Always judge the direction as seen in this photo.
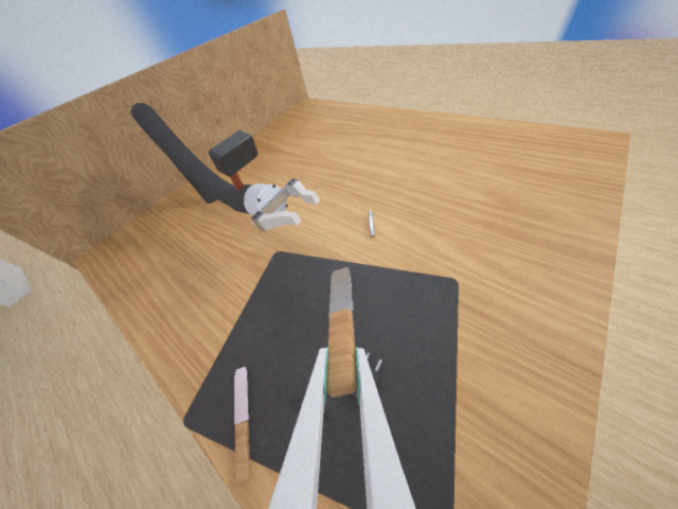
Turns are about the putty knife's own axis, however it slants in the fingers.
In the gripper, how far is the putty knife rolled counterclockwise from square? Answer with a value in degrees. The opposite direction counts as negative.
+20
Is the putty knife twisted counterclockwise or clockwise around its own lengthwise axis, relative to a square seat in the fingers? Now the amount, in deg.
Counterclockwise, 20°
